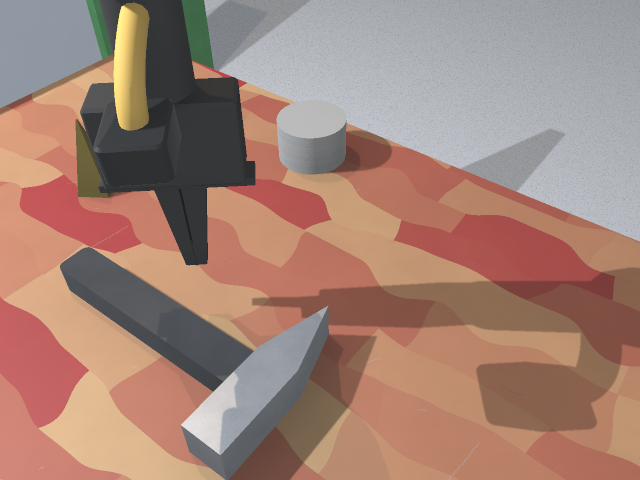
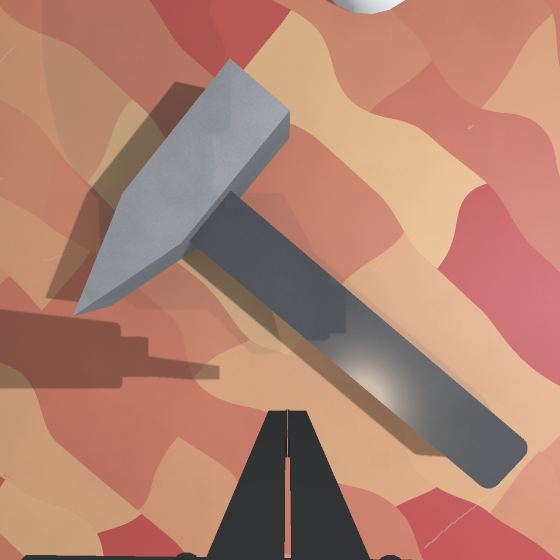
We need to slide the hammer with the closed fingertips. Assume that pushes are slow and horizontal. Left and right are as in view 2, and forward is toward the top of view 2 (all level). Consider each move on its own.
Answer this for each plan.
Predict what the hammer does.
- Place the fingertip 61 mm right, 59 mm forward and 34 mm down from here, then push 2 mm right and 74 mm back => It slides, and turns clockwise by about 15° (seen from above).
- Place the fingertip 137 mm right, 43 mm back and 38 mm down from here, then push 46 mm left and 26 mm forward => It slides along with almost no turn.
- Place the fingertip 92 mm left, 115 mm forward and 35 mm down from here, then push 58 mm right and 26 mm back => It slides along with almost no turn.
